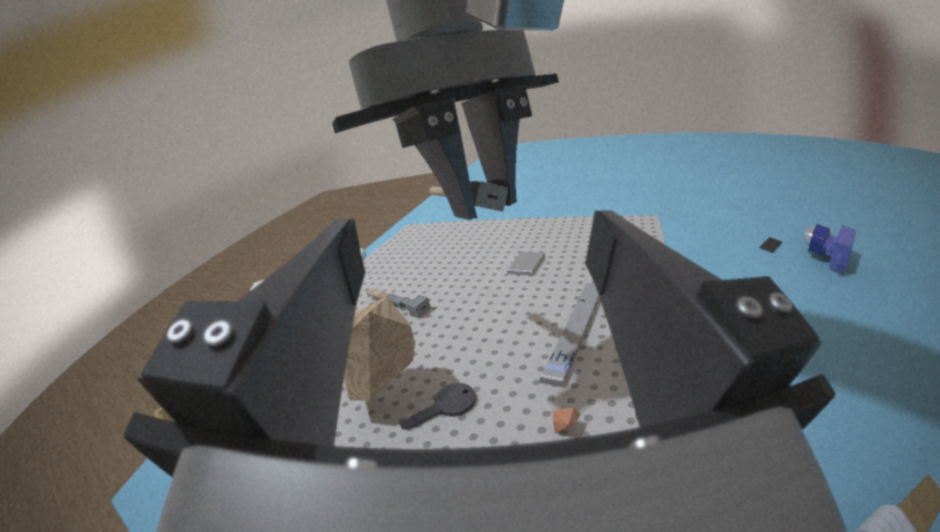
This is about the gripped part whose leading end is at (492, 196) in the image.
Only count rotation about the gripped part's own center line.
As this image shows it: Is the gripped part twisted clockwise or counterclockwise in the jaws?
clockwise
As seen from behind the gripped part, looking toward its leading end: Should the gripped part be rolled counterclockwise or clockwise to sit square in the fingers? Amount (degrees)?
clockwise, 29°
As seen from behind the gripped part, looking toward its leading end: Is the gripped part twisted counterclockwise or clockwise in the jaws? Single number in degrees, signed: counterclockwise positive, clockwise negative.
29
